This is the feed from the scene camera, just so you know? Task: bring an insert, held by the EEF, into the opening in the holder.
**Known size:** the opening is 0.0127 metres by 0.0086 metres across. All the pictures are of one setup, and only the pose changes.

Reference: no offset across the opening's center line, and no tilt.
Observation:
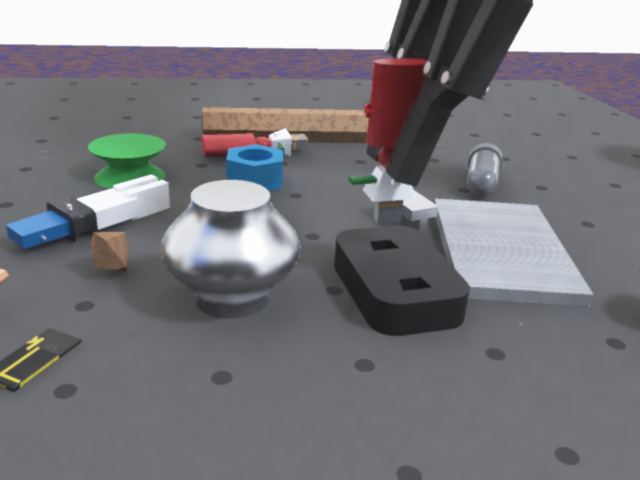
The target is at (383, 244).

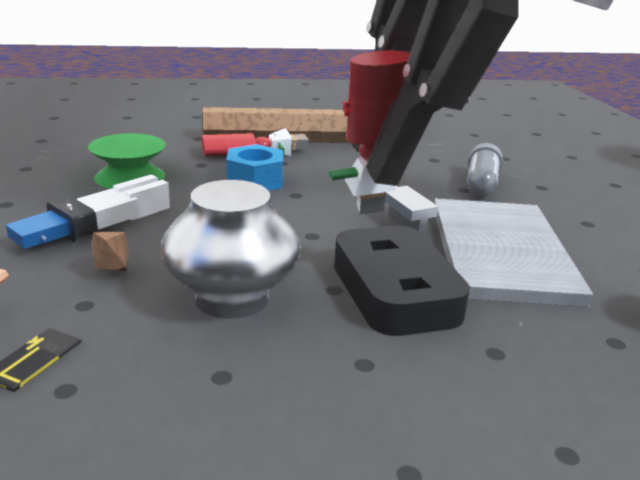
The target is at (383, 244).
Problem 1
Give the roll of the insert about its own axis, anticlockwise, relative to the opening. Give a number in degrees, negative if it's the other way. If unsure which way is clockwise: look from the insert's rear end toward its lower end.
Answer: 0
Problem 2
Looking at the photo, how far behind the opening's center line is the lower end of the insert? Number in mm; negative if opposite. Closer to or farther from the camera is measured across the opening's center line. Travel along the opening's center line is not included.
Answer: -1.4
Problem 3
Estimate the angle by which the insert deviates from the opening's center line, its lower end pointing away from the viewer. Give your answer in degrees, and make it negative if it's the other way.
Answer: 13

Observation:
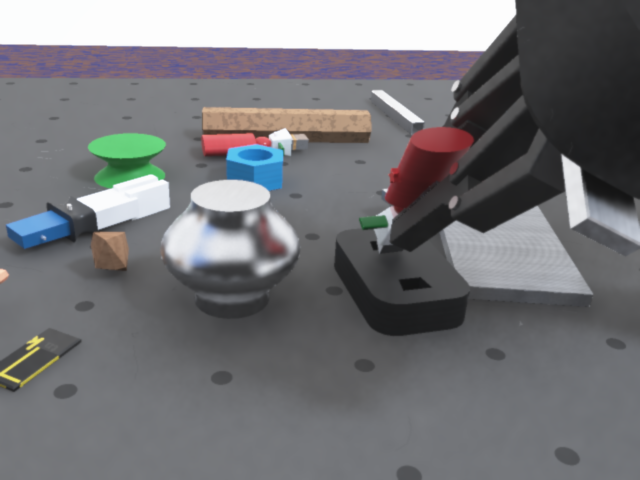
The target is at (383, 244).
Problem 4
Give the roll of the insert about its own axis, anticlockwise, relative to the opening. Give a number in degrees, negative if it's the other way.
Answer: 2
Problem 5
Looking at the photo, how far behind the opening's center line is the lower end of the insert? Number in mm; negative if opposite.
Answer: -4.8
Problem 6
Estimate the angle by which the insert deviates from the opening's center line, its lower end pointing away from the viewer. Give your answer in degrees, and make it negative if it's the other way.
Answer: 27

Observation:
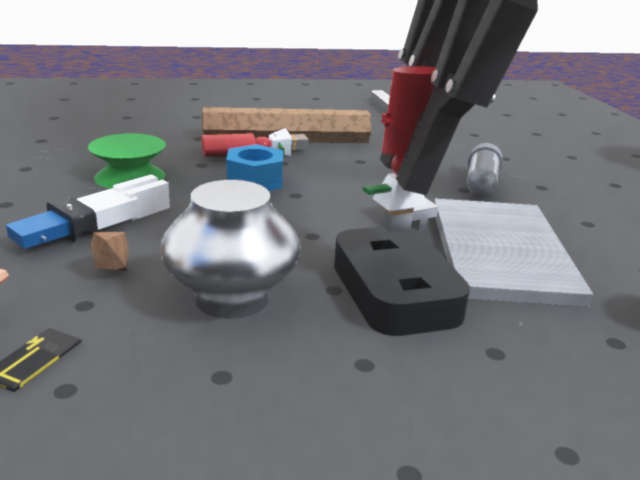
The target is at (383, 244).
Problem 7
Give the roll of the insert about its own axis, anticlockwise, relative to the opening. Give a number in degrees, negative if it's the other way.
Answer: 12
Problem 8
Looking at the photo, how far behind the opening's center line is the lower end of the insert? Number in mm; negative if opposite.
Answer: -1.5

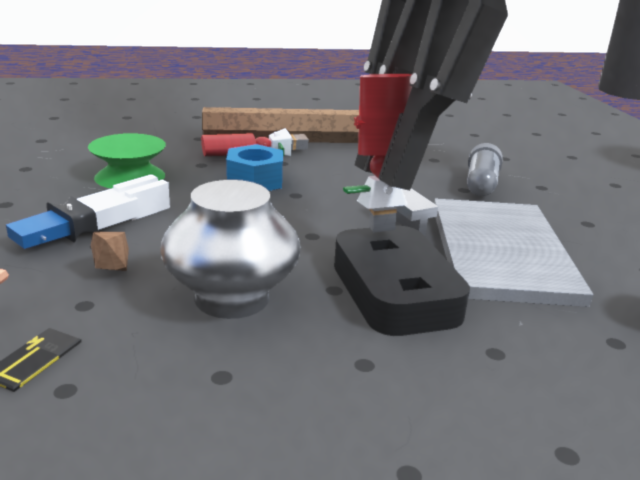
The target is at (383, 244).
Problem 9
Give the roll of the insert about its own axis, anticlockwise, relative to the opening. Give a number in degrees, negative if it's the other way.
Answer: 3
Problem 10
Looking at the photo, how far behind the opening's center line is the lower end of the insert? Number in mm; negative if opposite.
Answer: 10.1
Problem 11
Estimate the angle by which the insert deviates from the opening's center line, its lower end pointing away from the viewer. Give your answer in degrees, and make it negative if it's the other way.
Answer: -7

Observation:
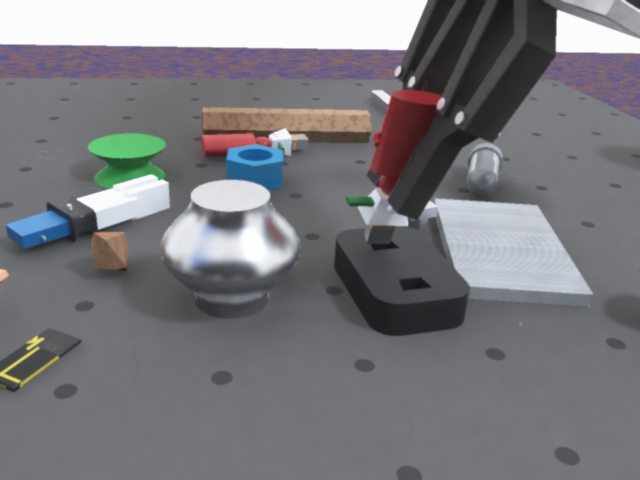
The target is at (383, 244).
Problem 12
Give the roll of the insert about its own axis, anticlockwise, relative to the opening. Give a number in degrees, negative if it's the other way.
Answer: -1
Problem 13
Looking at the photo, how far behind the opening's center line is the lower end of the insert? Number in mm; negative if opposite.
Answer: -1.5
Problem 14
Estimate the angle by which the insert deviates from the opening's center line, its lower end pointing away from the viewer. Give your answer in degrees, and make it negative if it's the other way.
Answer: 8

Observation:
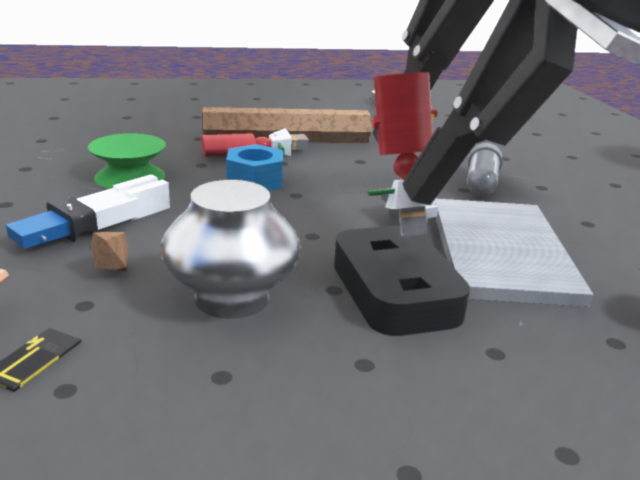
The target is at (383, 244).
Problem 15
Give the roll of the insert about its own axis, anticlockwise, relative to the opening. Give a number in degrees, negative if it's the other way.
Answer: -7
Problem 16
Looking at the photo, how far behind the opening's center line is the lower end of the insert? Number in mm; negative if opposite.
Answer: -0.4
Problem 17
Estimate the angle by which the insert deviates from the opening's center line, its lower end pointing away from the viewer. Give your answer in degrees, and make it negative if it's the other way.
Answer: -19

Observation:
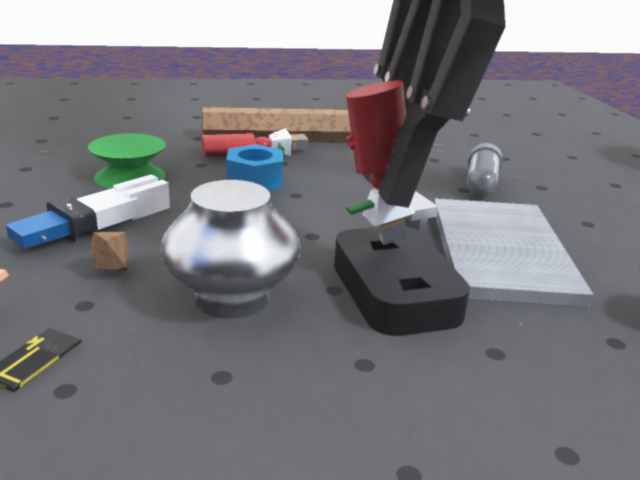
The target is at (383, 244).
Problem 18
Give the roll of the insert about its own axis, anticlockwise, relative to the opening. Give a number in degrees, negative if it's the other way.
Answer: 5
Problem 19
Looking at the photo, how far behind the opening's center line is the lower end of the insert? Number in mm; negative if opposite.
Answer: 1.4
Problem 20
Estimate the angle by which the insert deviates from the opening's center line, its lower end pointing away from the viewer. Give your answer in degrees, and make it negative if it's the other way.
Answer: 5
